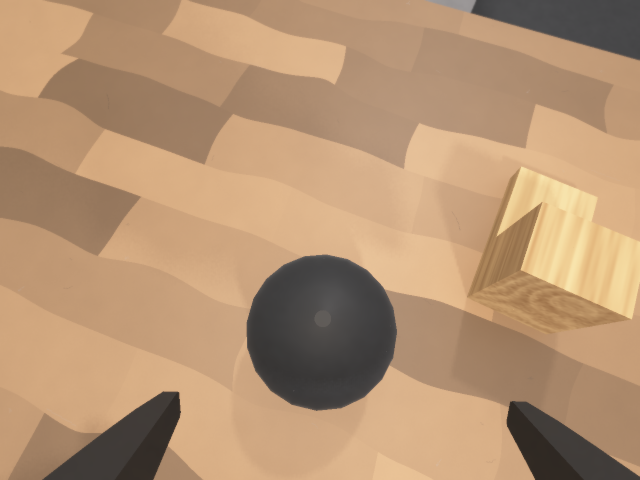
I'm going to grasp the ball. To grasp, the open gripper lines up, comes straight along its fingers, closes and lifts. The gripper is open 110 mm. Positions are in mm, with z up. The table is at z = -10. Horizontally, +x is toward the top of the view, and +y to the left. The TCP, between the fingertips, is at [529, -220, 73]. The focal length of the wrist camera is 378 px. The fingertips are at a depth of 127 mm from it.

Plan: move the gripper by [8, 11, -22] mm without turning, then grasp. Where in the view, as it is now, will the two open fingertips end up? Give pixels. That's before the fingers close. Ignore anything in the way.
[173, 377] and [451, 385]

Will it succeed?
No.
